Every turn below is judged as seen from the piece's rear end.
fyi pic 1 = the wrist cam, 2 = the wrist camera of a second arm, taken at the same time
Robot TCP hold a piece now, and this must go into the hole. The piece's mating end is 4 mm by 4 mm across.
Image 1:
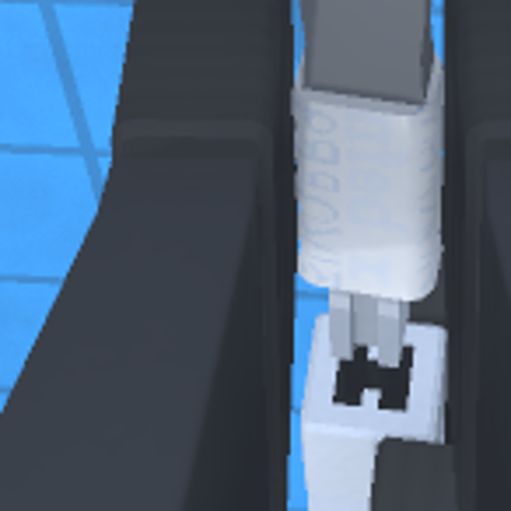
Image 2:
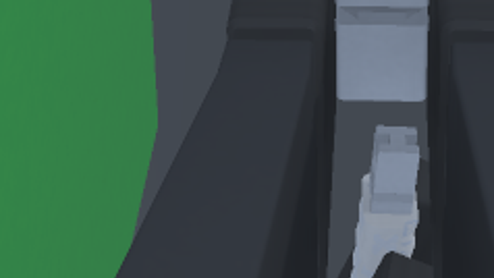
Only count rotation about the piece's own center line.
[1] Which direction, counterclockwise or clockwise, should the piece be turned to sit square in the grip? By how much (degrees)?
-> Counterclockwise, 11°
